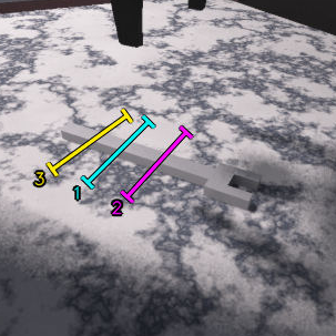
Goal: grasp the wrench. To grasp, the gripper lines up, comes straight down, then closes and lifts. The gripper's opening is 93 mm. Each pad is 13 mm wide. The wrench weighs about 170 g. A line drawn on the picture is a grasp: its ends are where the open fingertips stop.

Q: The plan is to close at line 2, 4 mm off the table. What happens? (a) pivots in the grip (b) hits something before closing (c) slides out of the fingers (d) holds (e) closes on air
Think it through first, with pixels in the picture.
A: Open fingertips: (127, 196) and (186, 132)
Way in: clear.
The fingers overlap it by 4 mm from their tips.
Width at the pads: 13 mm
Once gripped, the pads press on it head-on.
Weight: about 170 g
Center of mass: (158, 160), 1 mm horizontally from the middle of where it's gripped
The pads can hold that.
Answer: d
